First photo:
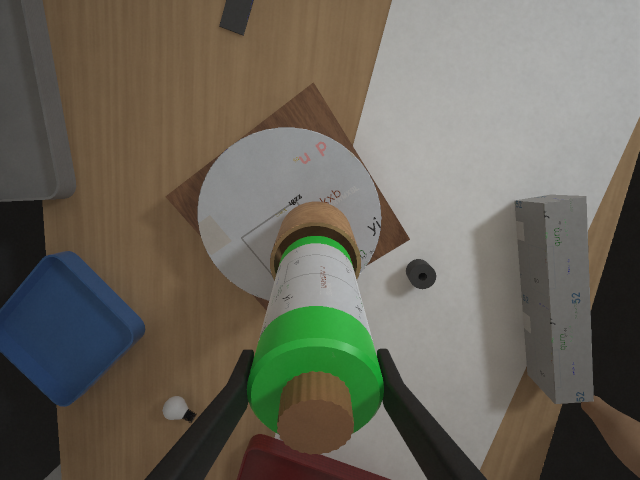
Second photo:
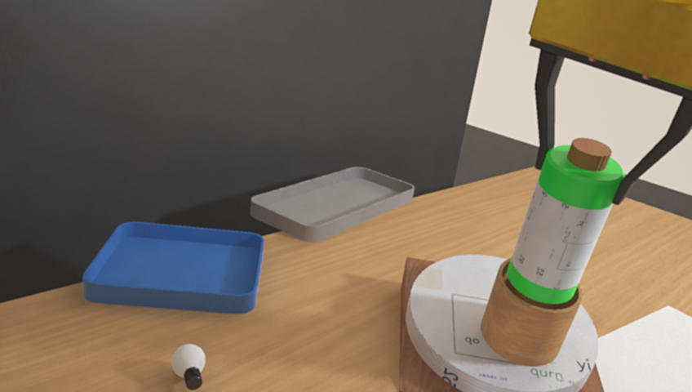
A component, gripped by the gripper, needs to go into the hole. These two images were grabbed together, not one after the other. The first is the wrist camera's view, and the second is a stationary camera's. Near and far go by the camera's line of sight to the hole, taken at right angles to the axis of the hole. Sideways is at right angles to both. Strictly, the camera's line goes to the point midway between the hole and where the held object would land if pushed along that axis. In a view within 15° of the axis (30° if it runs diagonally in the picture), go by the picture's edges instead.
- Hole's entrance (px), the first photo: [315, 265]
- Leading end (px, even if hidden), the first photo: [315, 268]
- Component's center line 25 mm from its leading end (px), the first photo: [315, 285]
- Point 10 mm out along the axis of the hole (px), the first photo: [315, 271]
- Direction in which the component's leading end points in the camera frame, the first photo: [-0.01, -0.35, 0.94]
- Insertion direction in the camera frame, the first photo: [-0.01, -0.35, 0.94]
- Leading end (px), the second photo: [539, 282]
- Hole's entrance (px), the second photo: [540, 282]
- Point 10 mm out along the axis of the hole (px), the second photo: [543, 272]
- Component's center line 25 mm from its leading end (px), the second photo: [549, 257]
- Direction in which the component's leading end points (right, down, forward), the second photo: [-0.11, 0.84, 0.54]
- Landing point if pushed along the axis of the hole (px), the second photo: [539, 283]
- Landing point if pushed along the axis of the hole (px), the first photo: [315, 267]
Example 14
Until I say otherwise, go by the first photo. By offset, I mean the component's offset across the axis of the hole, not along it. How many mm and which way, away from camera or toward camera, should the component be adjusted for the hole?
2.0 mm toward the camera.
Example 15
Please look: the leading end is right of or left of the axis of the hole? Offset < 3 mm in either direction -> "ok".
ok
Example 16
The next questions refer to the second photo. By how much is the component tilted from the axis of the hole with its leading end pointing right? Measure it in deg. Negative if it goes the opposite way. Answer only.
0
